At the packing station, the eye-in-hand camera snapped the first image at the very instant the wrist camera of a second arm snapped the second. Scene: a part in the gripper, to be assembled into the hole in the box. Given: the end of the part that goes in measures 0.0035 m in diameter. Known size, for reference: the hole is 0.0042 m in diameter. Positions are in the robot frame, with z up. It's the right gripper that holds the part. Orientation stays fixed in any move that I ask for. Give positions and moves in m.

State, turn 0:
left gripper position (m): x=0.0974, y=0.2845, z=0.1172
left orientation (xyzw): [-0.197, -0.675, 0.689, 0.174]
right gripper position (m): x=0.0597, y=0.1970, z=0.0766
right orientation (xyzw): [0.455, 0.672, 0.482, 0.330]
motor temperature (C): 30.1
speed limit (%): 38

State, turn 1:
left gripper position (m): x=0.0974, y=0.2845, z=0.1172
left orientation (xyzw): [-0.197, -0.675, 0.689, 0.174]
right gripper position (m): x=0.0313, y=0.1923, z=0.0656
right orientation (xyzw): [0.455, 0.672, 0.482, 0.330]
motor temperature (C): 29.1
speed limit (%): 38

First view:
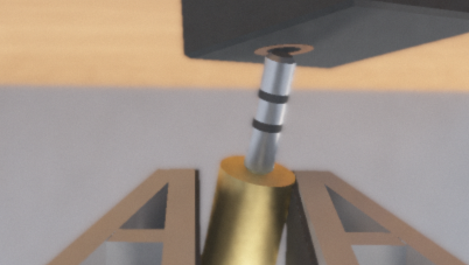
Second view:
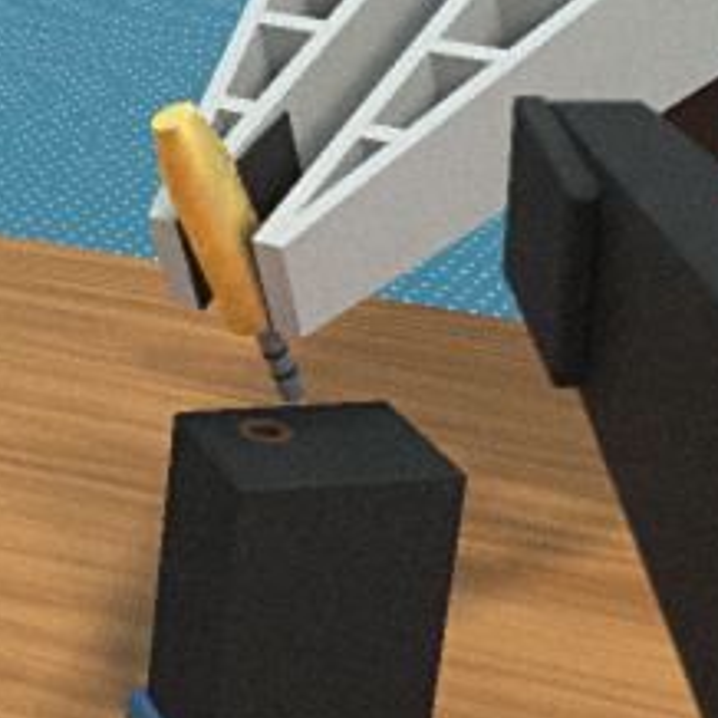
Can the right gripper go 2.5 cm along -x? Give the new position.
x=0.0063, y=0.1923, z=0.0656
